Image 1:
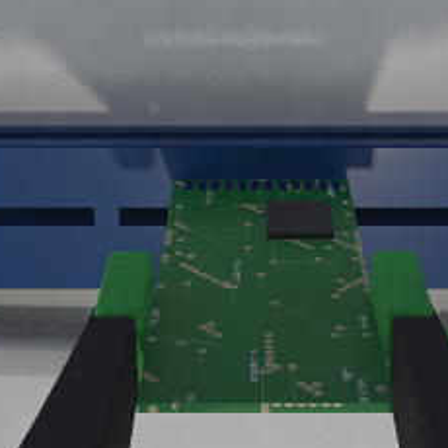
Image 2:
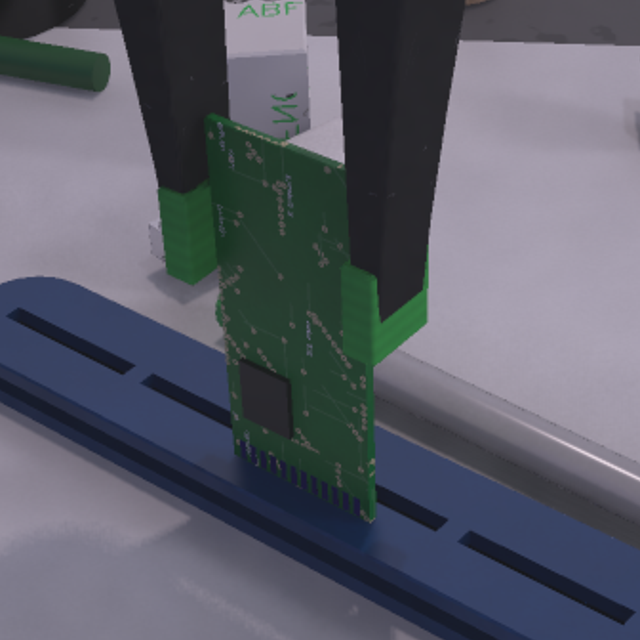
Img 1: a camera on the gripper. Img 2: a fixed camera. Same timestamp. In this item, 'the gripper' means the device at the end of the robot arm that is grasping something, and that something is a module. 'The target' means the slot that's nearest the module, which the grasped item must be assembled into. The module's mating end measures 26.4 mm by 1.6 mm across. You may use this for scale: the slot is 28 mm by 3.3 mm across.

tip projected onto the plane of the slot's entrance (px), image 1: (261, 184)
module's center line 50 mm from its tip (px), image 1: (264, 363)
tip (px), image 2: (303, 486)
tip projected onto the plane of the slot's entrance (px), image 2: (303, 486)
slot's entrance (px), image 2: (367, 488)
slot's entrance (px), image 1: (209, 216)
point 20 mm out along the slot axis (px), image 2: (364, 383)
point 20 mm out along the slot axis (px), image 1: (204, 277)
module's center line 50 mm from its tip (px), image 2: (287, 201)
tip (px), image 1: (261, 184)
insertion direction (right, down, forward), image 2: [0.08, 0.70, 0.71]
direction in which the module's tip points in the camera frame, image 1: [0.00, -0.40, 0.92]

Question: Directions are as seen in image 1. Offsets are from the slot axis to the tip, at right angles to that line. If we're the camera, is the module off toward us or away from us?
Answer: toward us

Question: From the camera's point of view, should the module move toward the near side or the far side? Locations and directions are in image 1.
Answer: Toward the far side.
